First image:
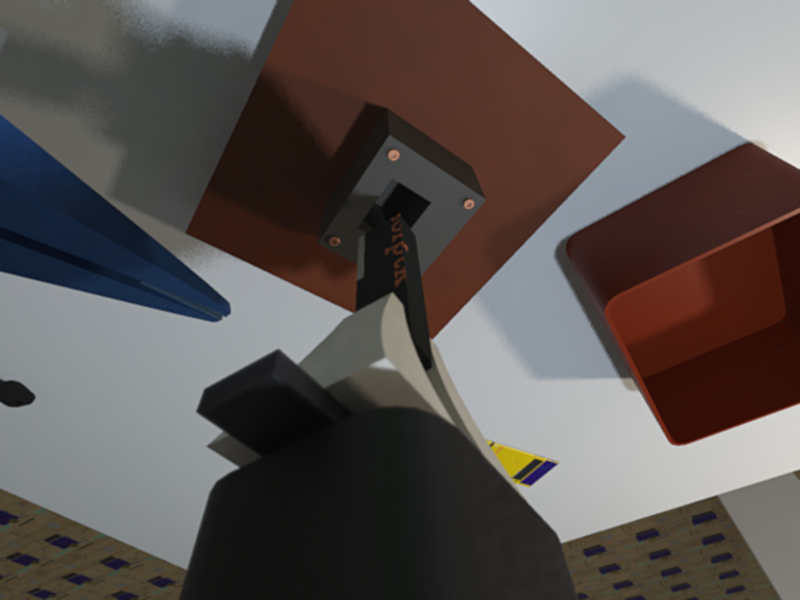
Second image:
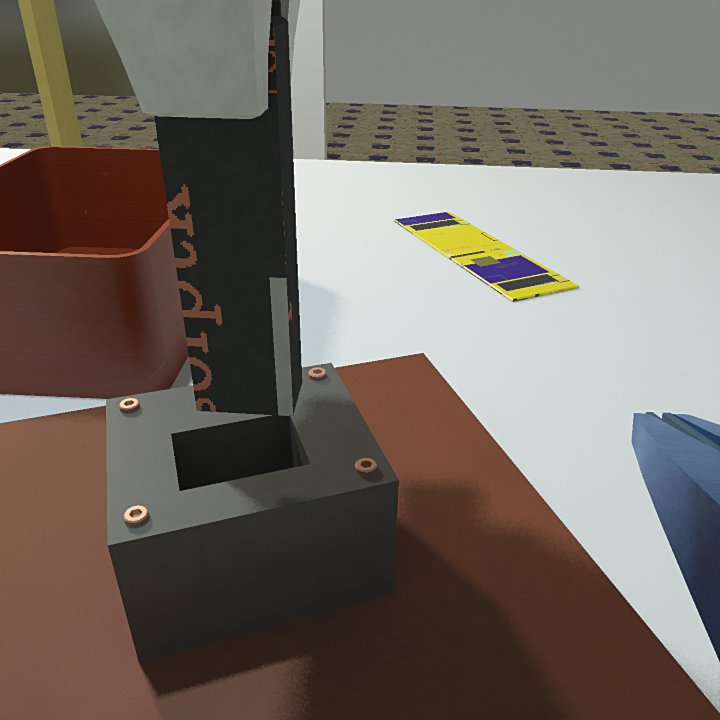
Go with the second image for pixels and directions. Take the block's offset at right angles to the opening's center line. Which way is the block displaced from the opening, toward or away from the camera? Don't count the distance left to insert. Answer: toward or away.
toward
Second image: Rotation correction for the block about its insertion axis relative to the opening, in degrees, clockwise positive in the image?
-23.1
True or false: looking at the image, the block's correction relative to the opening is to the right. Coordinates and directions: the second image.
False
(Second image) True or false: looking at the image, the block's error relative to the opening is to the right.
True
